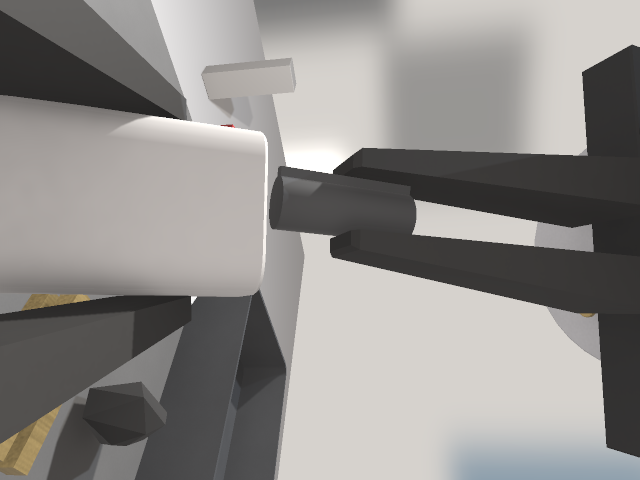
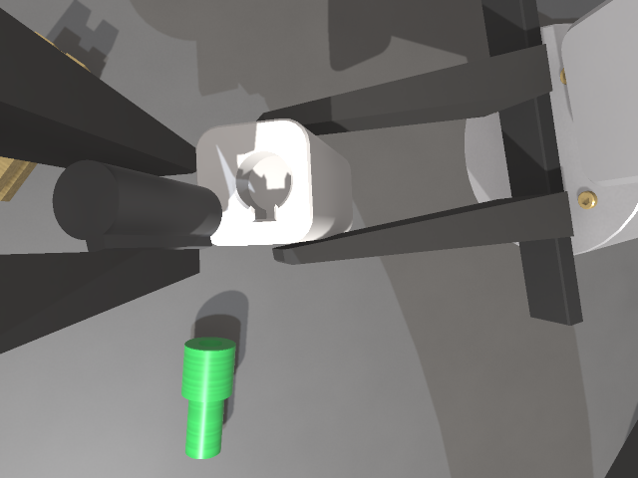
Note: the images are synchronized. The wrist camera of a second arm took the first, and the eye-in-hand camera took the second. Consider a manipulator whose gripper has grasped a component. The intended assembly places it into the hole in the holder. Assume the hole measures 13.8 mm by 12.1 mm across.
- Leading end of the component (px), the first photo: x=275, y=202
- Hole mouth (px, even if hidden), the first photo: x=252, y=220
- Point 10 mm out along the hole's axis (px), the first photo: x=310, y=224
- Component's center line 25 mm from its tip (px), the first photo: x=389, y=217
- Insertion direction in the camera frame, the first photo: [-0.94, -0.06, -0.34]
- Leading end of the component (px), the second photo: x=197, y=213
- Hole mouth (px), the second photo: x=261, y=180
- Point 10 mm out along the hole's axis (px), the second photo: x=241, y=175
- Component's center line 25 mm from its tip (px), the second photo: x=103, y=202
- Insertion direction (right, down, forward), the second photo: [0.25, -0.03, 0.97]
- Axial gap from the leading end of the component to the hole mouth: 7 mm
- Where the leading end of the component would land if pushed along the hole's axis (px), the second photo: x=213, y=214
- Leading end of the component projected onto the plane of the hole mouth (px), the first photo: x=241, y=199
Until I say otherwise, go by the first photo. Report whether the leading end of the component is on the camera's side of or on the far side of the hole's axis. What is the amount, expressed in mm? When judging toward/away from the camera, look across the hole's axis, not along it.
Far side, 12 mm
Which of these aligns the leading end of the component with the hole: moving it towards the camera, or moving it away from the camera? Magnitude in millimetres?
Towards, 12 mm
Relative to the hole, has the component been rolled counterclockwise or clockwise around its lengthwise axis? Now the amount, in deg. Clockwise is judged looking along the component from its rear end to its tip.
Counterclockwise, 14°
